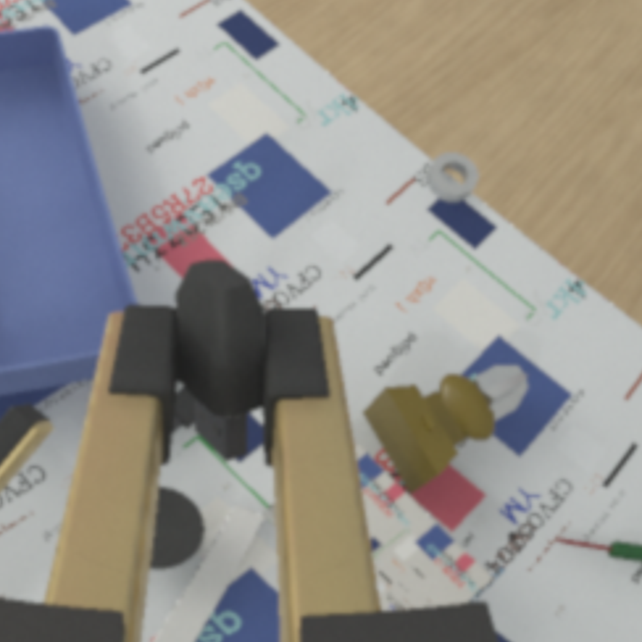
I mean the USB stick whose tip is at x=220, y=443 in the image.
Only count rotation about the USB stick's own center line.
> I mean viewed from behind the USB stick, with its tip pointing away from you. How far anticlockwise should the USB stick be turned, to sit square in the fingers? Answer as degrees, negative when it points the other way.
-29.6
